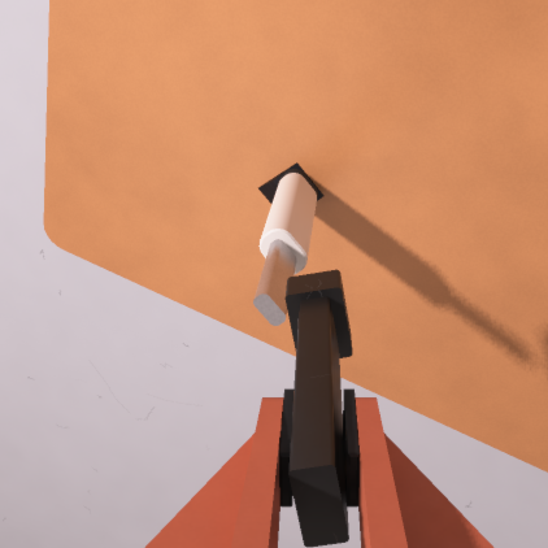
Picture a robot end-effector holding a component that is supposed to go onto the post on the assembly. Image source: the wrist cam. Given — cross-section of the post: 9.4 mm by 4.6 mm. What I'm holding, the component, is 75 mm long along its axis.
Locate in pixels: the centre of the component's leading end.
(319, 306)
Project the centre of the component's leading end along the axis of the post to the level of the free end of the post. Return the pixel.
(319, 302)
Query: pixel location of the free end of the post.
(269, 310)
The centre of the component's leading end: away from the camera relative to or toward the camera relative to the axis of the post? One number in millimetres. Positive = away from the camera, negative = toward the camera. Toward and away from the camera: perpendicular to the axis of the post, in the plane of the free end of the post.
-4.3
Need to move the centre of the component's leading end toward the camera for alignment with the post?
no
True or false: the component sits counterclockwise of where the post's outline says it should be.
False.
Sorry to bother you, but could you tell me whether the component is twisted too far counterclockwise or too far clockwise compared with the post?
Clockwise
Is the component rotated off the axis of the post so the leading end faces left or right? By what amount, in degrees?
left, 2°
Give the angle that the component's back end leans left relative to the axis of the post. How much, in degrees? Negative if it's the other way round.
-2
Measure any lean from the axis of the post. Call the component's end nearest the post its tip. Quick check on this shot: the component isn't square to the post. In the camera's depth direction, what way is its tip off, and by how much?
Away from the camera, 3°
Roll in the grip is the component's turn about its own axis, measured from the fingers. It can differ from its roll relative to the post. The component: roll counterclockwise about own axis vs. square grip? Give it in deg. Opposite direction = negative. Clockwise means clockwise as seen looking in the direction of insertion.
10
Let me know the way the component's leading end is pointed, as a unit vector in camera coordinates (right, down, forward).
[0.00, -0.34, 0.94]
